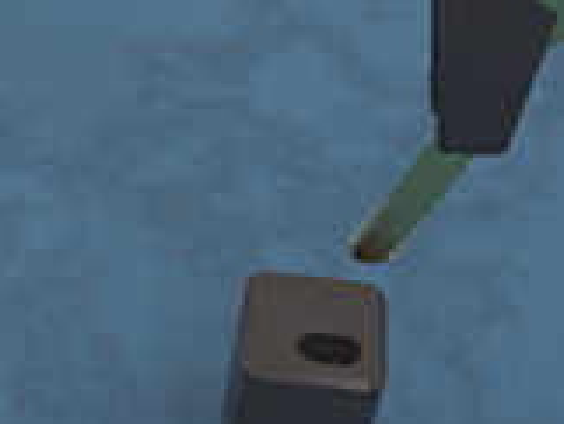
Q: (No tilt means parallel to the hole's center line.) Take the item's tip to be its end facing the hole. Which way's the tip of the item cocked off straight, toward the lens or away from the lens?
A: Away
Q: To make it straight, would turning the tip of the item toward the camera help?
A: Yes
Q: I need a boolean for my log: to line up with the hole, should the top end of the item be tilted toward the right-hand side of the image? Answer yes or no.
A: no
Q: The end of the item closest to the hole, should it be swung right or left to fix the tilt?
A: It should be swung right.
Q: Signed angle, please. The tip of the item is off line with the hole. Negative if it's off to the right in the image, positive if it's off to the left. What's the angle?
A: 13°
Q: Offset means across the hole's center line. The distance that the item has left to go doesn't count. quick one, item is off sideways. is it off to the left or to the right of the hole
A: to the right
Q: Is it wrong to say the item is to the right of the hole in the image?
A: No
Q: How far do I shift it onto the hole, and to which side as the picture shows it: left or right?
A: 2.6 mm to the left
